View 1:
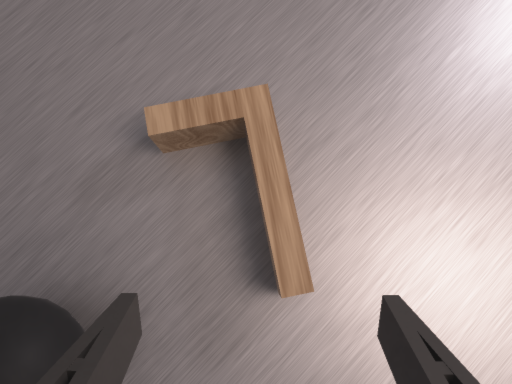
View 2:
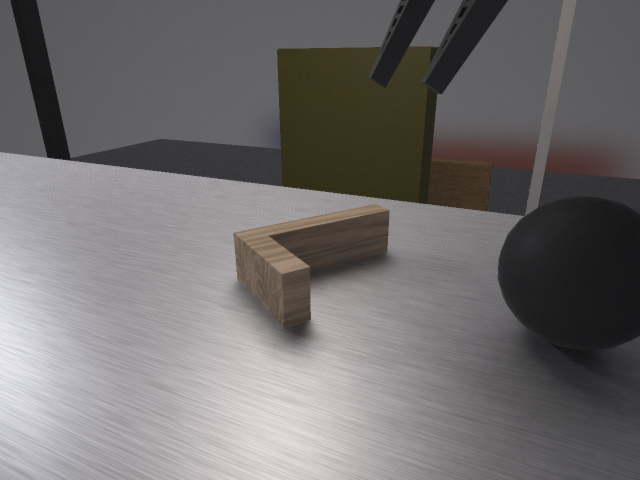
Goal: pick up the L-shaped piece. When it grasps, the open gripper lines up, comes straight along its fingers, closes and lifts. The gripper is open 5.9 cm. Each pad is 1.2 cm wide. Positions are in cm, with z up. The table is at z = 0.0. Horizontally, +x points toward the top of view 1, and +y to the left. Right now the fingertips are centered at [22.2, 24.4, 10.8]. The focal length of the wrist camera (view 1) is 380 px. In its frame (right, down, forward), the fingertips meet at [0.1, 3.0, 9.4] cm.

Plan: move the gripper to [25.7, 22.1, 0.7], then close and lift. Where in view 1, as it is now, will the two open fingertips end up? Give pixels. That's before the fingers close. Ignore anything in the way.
[246, 220] and [360, 221]

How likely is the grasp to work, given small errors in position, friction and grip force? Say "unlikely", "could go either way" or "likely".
likely

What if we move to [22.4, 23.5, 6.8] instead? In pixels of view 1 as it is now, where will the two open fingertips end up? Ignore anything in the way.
[200, 295] and [369, 297]

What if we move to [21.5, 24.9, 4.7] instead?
[172, 314] and [320, 316]

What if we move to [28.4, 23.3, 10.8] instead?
[192, 81] and [406, 82]

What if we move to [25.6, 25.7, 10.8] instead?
[99, 181] and [323, 182]
